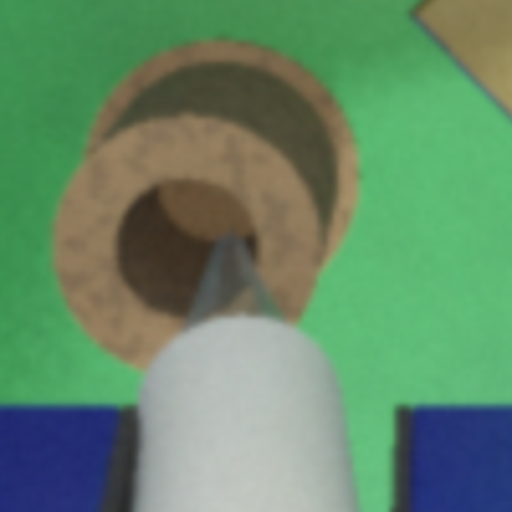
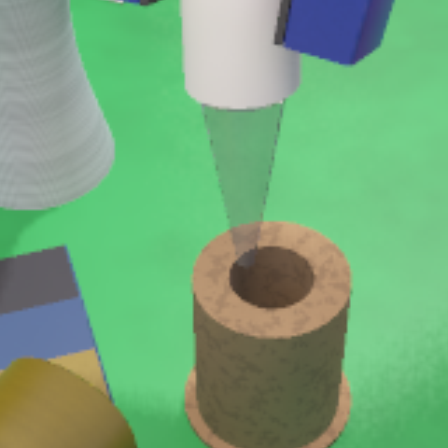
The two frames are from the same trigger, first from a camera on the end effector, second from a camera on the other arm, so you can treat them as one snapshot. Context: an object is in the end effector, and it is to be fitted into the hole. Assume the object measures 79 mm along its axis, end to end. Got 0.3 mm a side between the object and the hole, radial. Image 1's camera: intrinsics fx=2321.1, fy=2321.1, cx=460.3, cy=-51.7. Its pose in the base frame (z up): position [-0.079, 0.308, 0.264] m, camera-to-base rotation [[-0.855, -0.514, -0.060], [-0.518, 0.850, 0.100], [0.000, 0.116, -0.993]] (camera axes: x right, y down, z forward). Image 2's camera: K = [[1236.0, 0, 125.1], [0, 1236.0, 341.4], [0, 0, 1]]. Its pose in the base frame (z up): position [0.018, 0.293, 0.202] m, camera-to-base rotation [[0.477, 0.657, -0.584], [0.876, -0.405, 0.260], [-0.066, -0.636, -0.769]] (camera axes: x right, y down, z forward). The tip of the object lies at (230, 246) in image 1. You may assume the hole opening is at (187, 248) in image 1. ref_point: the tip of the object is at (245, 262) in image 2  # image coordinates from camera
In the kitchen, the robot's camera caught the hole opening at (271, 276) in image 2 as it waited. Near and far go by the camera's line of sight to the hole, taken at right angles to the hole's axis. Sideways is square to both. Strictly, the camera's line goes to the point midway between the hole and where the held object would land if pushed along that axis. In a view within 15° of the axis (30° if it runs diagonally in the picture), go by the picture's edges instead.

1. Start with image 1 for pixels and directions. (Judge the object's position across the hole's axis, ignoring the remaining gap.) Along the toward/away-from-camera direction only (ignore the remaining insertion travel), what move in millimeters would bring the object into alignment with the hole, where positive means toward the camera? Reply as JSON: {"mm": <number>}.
{"mm": -2}
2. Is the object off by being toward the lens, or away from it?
Toward the lens, 2 mm.
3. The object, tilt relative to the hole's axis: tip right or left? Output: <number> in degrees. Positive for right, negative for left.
-10.7
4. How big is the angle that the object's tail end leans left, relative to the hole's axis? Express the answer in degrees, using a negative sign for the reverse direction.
-10.7
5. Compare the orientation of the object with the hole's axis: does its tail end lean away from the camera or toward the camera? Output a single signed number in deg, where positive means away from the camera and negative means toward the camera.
+7.0
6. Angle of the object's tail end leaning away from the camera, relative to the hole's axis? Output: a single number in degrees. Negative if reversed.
+7.0
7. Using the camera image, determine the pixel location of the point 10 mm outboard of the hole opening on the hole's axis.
(173, 278)
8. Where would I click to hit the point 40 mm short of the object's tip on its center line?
(245, 486)
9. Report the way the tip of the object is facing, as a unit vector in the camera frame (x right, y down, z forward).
[-0.12, -0.30, 0.95]
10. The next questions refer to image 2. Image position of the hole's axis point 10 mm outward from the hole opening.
(273, 229)
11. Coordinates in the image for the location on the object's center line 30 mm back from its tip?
(242, 74)
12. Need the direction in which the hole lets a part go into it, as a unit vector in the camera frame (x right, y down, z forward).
[0.07, 0.64, 0.77]
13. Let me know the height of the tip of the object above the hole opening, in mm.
2 mm
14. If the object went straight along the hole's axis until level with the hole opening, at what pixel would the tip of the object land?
(245, 271)
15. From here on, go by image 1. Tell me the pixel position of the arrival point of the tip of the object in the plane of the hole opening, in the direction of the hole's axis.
(232, 241)
